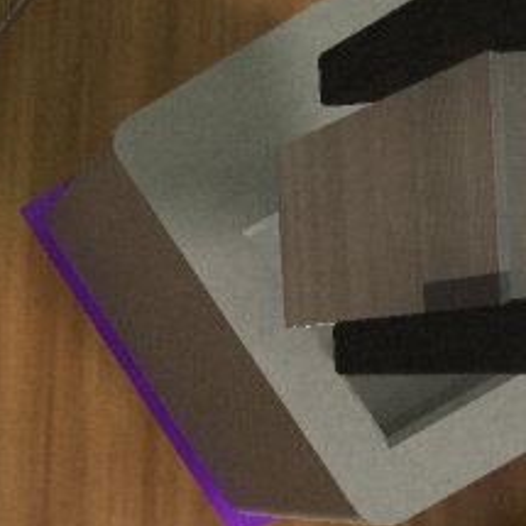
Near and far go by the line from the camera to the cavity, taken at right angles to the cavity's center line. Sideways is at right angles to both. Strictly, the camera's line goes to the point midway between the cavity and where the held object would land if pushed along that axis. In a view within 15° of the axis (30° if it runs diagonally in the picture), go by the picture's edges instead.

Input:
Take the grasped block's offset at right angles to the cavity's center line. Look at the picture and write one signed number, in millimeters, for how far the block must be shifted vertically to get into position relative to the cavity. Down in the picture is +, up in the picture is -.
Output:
+5.6 mm
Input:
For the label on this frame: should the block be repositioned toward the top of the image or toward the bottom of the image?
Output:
Bottom
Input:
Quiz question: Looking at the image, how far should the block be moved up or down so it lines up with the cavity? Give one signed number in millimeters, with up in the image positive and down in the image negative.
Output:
-5.6 mm
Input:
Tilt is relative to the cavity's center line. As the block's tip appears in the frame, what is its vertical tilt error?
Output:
Tip tilted up
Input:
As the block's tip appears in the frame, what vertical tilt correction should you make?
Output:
Tip tilted down
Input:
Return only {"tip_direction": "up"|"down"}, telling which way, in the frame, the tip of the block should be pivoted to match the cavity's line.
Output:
{"tip_direction": "down"}
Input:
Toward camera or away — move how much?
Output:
8.2 mm away from the camera.
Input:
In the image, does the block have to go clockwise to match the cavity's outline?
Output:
No.
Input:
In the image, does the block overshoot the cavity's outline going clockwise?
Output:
Yes.
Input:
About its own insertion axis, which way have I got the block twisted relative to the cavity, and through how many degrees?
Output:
Clockwise, through 26.5 degrees.
